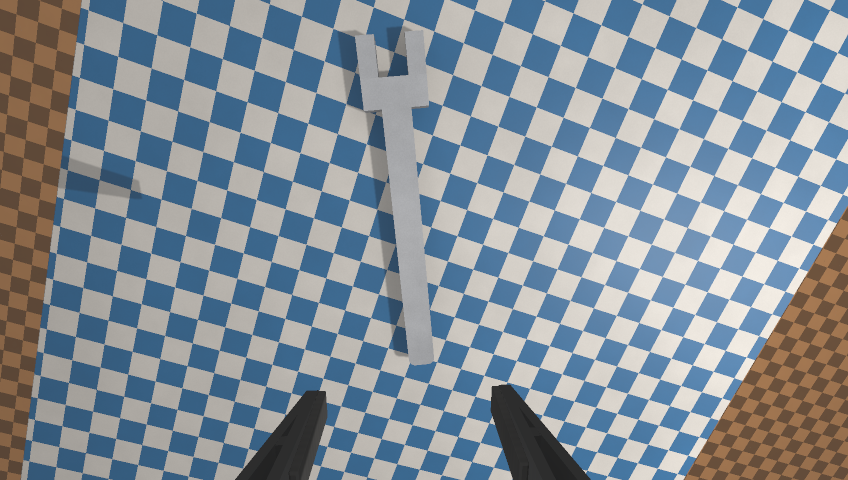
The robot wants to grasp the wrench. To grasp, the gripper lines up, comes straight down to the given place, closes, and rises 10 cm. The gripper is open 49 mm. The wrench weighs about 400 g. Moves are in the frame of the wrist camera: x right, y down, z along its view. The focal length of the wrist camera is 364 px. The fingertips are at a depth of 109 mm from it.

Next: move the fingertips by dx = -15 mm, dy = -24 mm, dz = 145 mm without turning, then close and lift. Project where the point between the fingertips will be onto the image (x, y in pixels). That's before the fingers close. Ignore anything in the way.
(396, 274)

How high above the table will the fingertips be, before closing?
8 mm

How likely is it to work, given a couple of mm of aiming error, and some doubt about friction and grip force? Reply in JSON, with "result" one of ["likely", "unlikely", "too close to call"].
{"result": "too close to call"}

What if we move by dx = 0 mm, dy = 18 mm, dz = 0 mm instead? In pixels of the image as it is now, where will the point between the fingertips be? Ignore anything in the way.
(409, 459)

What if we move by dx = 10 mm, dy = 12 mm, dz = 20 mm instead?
(440, 410)

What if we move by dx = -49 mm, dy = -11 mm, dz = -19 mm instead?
(208, 388)

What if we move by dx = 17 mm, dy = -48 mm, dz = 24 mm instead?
(457, 241)

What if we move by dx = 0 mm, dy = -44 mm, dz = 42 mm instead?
(413, 249)

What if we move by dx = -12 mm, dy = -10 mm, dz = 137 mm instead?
(399, 297)

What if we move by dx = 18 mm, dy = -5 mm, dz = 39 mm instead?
(457, 347)
